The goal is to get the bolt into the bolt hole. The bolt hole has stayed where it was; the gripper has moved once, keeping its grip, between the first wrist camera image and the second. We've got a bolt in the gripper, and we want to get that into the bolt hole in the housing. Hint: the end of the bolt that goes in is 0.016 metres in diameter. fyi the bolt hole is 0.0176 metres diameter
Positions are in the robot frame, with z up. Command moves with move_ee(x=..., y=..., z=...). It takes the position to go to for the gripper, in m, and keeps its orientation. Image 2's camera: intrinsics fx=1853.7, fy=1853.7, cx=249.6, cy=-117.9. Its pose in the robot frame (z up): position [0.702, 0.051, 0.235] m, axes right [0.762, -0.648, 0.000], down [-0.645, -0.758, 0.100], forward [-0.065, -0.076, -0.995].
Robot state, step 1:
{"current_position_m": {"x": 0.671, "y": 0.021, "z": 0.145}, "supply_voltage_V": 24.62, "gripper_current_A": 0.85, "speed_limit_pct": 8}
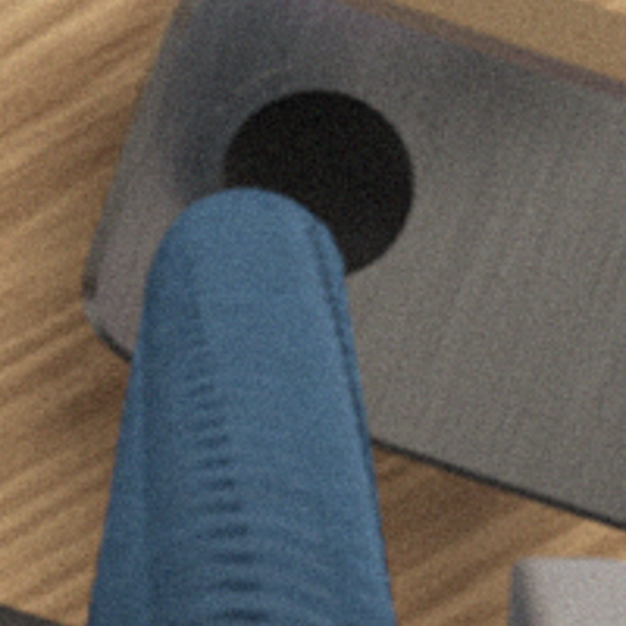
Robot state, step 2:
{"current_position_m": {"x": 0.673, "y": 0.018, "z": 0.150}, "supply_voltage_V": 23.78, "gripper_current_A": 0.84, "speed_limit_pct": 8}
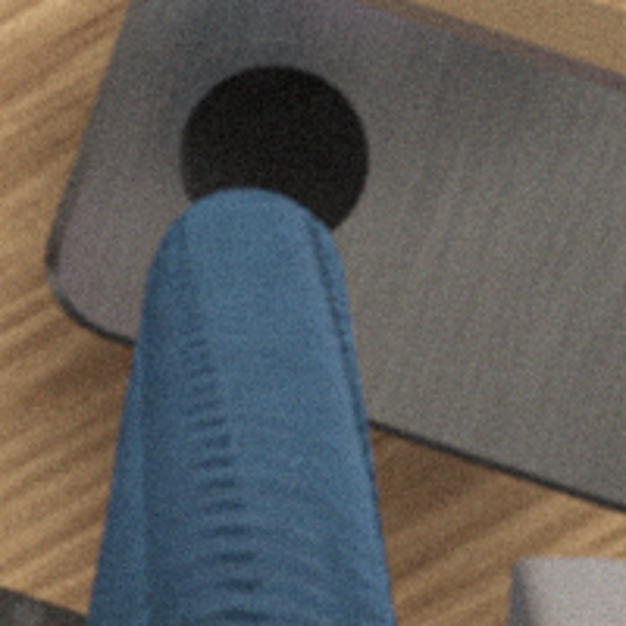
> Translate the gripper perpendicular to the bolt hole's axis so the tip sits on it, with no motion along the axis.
move_ee(x=0.678, y=0.020, z=0.150)
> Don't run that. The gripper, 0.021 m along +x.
move_ee(x=0.694, y=0.018, z=0.150)
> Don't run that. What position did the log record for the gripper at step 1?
{"x": 0.671, "y": 0.021, "z": 0.145}
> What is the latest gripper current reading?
0.84 A
